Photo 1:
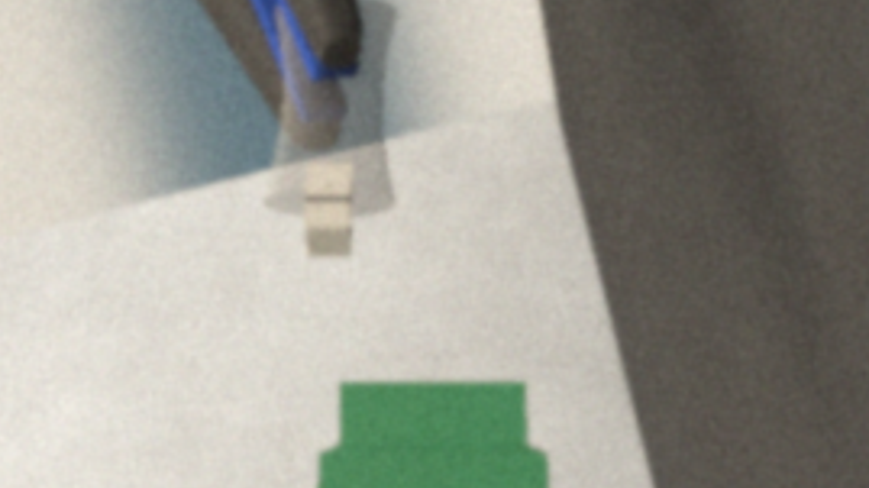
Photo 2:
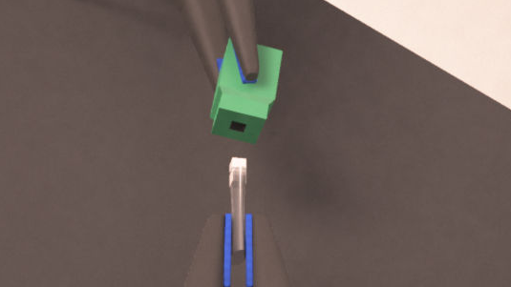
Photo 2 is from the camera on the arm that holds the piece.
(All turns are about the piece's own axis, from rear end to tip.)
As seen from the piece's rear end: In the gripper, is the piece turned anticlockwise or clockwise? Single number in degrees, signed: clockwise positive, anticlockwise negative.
11
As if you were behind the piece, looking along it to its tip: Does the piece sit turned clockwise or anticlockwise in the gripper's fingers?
Clockwise
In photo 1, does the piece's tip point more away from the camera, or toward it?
Toward
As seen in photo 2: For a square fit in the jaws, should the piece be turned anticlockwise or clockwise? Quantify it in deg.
Anticlockwise, 11°
